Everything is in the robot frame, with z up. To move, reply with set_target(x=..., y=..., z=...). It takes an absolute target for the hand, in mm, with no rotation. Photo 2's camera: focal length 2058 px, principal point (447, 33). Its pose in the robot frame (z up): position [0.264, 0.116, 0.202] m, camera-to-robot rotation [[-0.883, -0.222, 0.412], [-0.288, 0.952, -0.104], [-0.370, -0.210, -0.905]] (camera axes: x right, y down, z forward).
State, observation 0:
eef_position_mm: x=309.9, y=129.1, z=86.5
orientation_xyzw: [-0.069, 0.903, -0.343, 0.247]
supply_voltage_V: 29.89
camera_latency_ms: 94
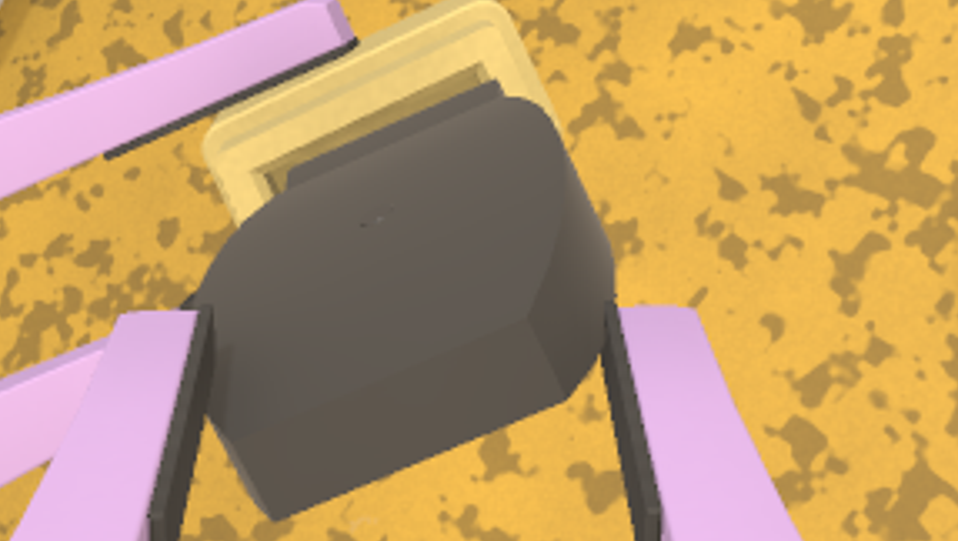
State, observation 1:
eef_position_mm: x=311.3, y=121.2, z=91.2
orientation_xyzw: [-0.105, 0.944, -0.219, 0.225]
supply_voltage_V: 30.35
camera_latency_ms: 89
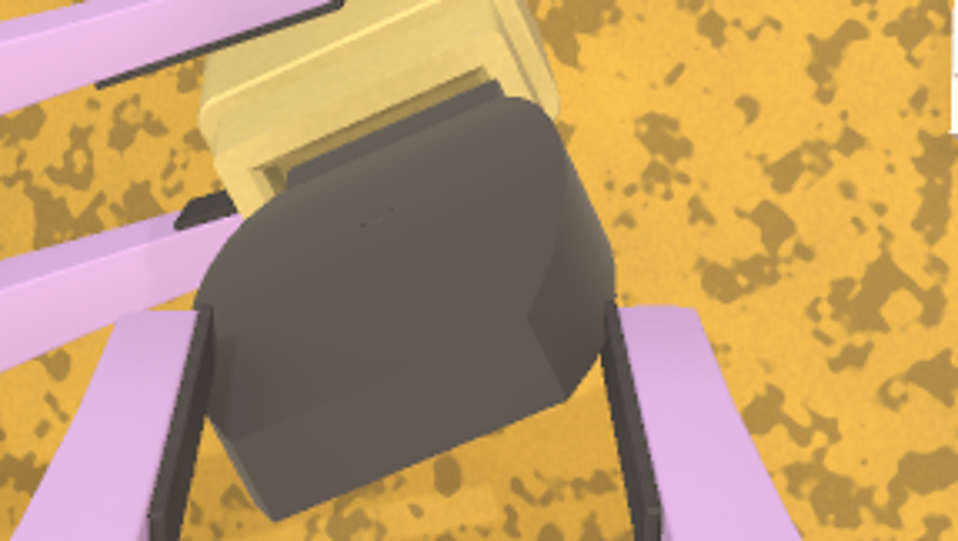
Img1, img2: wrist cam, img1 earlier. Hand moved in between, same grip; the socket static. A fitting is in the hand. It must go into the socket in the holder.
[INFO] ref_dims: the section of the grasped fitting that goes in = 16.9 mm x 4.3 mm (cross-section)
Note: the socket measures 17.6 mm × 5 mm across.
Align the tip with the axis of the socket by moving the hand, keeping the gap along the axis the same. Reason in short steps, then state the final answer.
Now at x=311.3, y=121.2, z=91.2
Move by x=1.2, y=1.1, z=0.2
x: 311.3 + 1.2 = 312.5
y: 121.2 + 1.1 = 122.3
z: 91.2 + 0.2 = 91.4
Final answer: set_target(x=312.5, y=122.3, z=91.4)
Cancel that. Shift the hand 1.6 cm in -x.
set_target(x=295.3, y=121.2, z=91.2)
